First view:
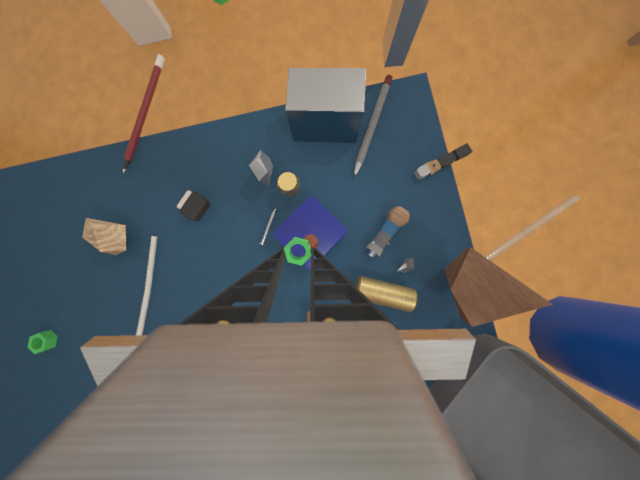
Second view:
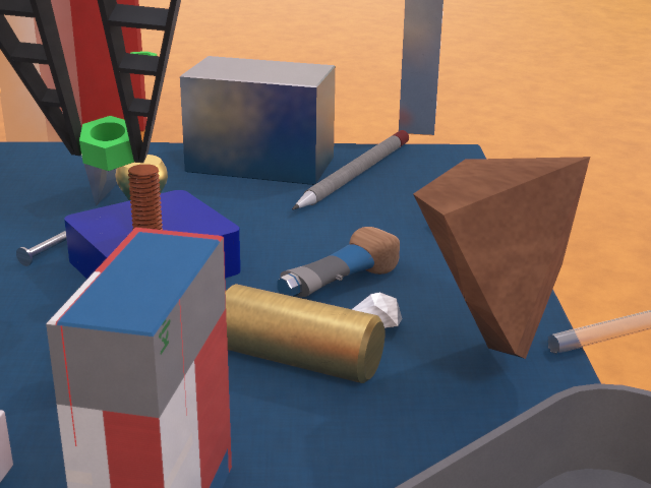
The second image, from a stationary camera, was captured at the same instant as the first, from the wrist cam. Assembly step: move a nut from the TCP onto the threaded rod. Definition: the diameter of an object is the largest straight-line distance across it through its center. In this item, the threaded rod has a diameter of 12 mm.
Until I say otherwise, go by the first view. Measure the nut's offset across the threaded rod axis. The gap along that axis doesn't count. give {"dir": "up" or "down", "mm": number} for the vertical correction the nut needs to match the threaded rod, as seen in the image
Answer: {"dir": "up", "mm": 8.0}

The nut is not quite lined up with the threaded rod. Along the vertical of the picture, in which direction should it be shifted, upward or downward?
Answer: Upward

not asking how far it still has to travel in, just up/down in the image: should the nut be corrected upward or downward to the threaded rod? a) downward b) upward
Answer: b

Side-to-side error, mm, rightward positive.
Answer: -9.3 mm

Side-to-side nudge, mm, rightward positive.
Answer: 9.3 mm

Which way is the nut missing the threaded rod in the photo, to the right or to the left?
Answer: It's missing it to the left.

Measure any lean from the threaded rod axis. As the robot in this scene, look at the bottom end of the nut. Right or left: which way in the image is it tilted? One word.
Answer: left

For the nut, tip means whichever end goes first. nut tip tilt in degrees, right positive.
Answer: -3

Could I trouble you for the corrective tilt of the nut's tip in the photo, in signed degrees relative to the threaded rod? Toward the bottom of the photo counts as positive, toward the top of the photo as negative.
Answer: +14°
